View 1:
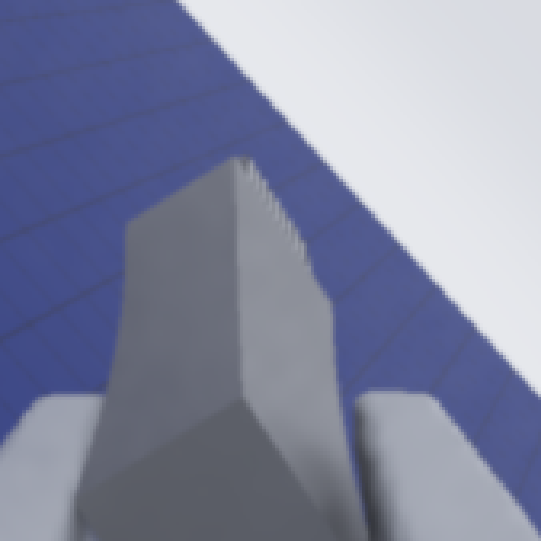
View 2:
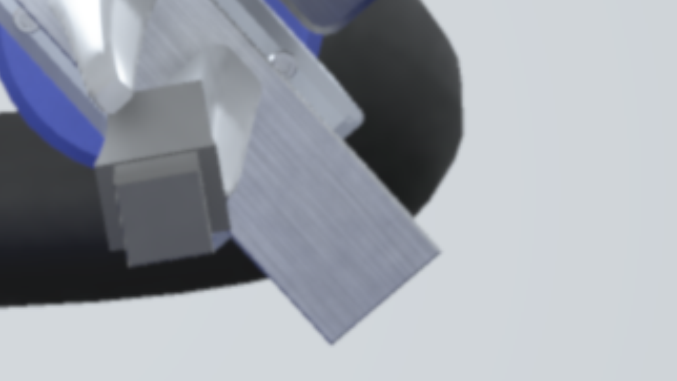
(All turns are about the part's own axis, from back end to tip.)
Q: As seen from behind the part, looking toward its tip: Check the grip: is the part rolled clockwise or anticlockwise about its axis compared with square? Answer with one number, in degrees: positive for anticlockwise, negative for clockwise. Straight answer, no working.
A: +32
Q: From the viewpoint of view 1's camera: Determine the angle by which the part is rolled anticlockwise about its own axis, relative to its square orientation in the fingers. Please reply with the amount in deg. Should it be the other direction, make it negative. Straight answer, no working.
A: +32
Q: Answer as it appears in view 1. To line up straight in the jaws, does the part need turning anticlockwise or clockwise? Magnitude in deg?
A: 32° clockwise
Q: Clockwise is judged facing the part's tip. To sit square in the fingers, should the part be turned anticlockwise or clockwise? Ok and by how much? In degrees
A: 32° anticlockwise
